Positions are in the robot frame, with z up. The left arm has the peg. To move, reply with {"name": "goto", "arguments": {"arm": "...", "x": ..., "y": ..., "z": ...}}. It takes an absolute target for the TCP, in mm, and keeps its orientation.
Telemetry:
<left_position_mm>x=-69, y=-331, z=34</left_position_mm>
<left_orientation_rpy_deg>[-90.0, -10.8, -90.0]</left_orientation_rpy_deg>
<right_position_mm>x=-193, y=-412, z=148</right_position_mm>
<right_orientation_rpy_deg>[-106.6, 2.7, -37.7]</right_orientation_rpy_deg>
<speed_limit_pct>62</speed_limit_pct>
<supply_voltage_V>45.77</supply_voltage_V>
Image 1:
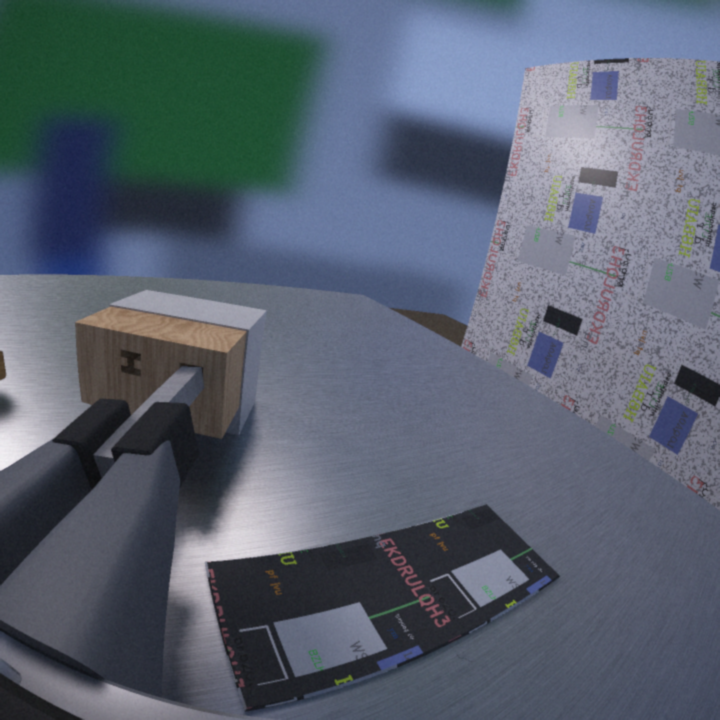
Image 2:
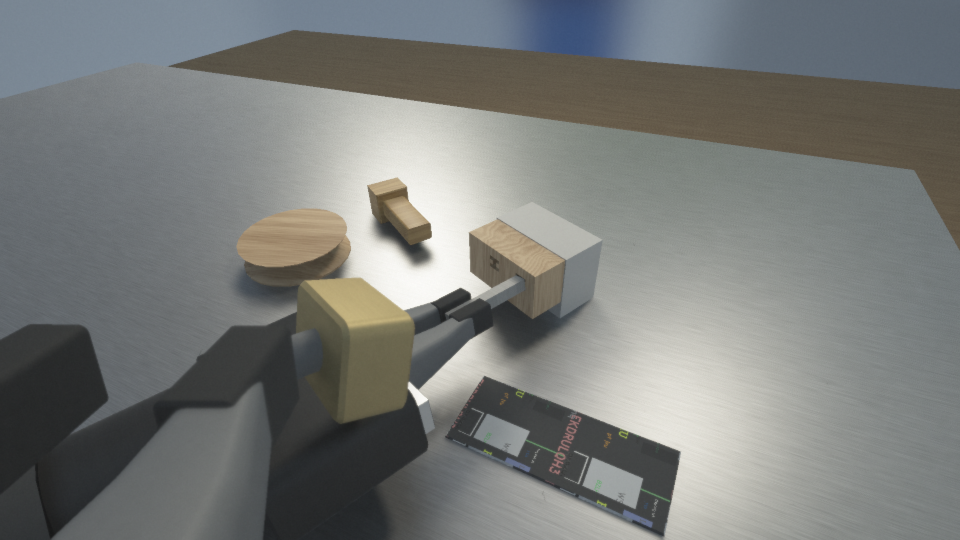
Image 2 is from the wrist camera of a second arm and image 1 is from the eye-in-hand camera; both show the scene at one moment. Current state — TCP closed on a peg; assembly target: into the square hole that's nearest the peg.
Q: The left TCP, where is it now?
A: x=-69, y=-331, z=34
